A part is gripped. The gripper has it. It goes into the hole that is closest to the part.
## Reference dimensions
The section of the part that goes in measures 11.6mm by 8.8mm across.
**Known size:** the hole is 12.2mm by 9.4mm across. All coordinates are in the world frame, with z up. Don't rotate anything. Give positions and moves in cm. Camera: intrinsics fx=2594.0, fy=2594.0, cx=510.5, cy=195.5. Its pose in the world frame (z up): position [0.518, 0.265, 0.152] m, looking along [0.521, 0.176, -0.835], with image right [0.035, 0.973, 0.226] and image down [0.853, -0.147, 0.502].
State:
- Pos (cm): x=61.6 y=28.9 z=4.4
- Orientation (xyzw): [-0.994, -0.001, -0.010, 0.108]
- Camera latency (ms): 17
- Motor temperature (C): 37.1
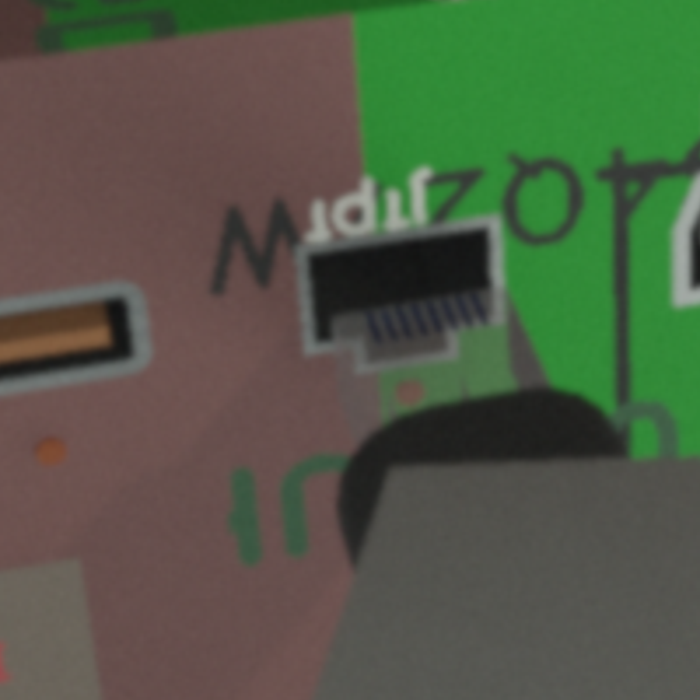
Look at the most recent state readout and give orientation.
[-0.994, -0.001, -0.010, 0.108]
